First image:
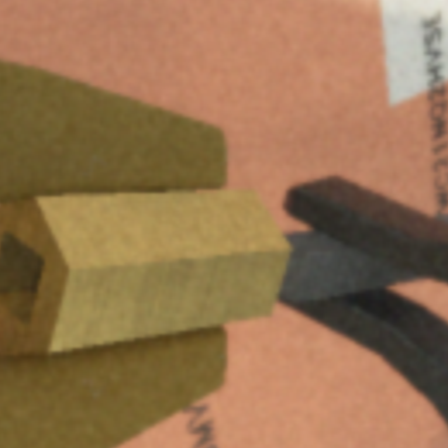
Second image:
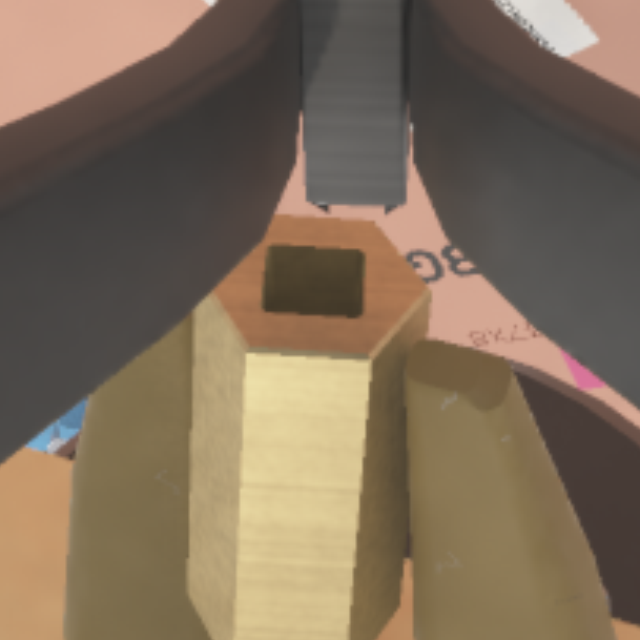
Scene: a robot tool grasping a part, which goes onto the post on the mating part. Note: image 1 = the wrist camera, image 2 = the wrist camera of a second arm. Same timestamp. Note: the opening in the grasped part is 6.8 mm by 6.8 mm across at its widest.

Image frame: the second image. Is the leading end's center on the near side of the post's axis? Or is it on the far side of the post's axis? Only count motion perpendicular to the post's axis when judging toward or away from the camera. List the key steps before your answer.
The second image: leading end at [314, 280], post at [359, 187]
The first image: leading end at [238, 255], post at [274, 269]
Let g be the gap along the axis, d the offset away from the second image's camera, and s the offset to the right in the second image
s ≈ -3.2 mm
In the second image it looks 6.0 mm out along the axis: 0.73 g - 0.68 d - 0.01 s = 6.0
In the first image it looks 3.7 mm out along the axis: 0.73 g + 0.56 d + 0.39 s = 3.7
Solving: g = 7.4 mm, d = -0.8 mm
Answer: near side

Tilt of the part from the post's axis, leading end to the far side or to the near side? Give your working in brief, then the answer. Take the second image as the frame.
Leading end at [314, 280]
30 mm back along its center line: [293, 596]
If it were straight, that would be at [326, 566]
The difference has a component of 30.1 px to the near side
At about 11.93 px/mm, that's 30.1 / 11.93 = 2.5 mm
Its tail end leans asin(2.5 / 30) = 5° that way, so its leading end points to the far side
Answer: far side
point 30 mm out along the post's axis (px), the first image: [56, 301]
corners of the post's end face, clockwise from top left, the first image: [263, 240], [293, 257], [285, 299], [255, 280]
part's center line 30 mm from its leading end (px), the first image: [19, 276]
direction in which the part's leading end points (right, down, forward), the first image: [0.73, 0.05, 0.69]
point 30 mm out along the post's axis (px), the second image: [366, 491]
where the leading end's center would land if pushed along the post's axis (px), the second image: [310, 197]
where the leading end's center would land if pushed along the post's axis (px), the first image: [285, 248]

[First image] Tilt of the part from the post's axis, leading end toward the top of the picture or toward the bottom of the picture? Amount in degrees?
down, 1°
